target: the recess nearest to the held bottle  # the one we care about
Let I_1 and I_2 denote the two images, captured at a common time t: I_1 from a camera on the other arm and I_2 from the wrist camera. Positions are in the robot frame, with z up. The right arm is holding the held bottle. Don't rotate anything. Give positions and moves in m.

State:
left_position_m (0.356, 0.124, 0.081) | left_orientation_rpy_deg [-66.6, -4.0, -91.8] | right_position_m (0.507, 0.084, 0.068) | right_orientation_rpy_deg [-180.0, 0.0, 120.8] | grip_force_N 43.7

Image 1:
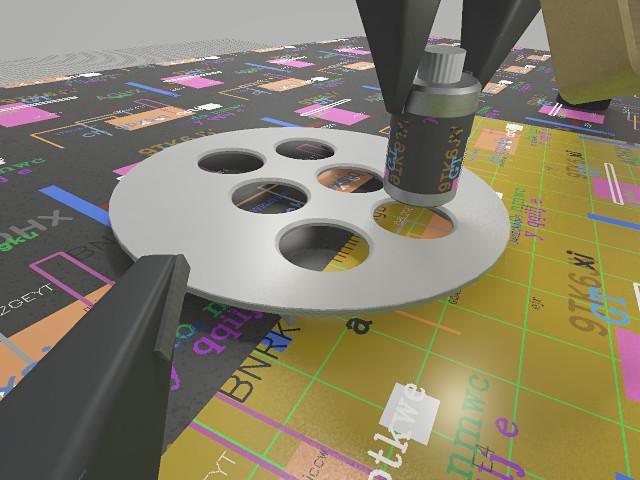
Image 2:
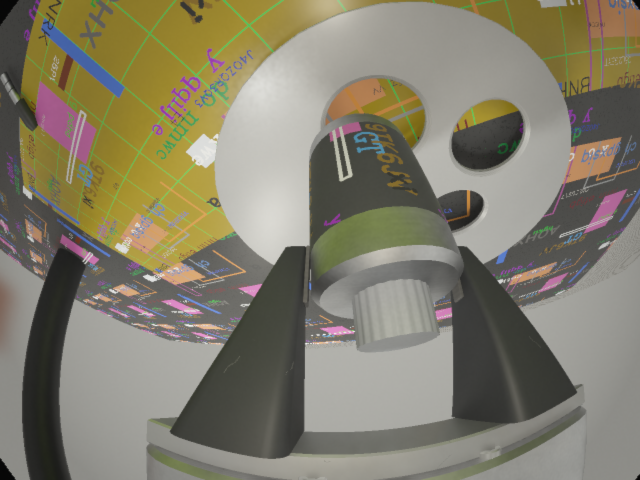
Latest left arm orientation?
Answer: [-66.6, -4.0, -91.8]

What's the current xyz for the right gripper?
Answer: (0.507, 0.084, 0.068)
